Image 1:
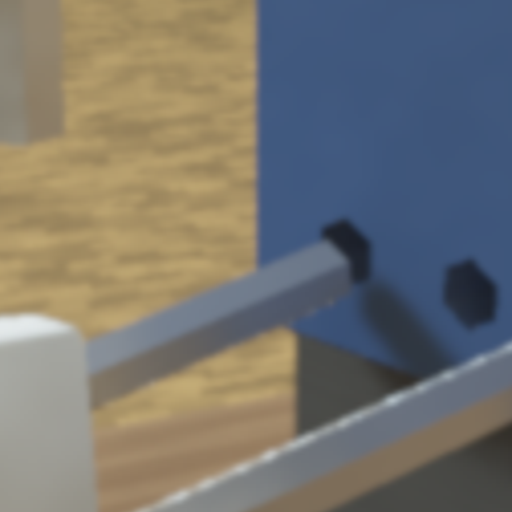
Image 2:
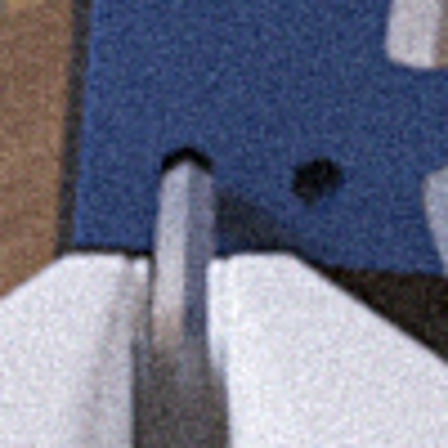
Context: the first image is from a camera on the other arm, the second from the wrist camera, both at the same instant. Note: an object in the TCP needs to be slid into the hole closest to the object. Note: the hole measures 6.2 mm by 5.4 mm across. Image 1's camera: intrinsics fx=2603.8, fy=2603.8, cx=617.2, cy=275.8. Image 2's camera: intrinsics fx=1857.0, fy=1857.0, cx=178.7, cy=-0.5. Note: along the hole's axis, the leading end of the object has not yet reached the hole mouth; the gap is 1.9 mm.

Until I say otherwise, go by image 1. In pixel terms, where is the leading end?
(331, 271)
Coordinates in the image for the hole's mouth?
(346, 253)
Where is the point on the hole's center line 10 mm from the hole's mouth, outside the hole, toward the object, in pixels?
(259, 285)
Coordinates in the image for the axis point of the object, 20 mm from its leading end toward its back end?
(147, 351)
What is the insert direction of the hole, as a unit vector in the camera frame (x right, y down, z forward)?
[0.60, -0.26, 0.76]
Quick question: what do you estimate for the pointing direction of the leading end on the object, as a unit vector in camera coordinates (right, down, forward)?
[0.61, -0.30, 0.73]
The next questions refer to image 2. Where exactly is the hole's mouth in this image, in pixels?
(187, 172)
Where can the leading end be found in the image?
(188, 188)
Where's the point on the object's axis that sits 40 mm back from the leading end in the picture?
(179, 392)
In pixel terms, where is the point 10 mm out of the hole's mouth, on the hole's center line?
(187, 208)
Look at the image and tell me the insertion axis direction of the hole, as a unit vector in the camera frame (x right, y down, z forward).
[0.00, -0.25, 0.97]
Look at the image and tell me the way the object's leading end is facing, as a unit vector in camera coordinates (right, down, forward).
[0.02, -0.30, 0.95]
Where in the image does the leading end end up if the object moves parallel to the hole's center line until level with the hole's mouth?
(188, 181)
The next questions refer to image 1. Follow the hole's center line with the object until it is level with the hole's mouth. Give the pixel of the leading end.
(347, 265)
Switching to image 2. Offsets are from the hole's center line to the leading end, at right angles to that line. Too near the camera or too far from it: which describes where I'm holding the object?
Too far from it.
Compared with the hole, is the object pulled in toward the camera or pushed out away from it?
Pushed out
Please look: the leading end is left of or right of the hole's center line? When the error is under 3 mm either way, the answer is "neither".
neither
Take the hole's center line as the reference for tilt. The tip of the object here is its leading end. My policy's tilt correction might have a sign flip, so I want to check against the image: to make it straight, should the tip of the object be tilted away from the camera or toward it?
The tip should be tilted away from the camera.
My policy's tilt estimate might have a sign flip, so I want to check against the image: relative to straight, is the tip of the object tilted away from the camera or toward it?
The tip is tilted toward the camera.
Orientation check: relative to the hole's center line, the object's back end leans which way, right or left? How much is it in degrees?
Left, 1°
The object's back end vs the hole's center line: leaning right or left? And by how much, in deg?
Left, 1°
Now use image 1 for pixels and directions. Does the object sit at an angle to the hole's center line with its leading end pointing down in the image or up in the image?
Up
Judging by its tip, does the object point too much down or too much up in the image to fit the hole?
up
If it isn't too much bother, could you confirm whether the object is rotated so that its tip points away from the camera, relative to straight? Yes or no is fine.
No
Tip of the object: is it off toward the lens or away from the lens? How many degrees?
Toward the lens, 2°
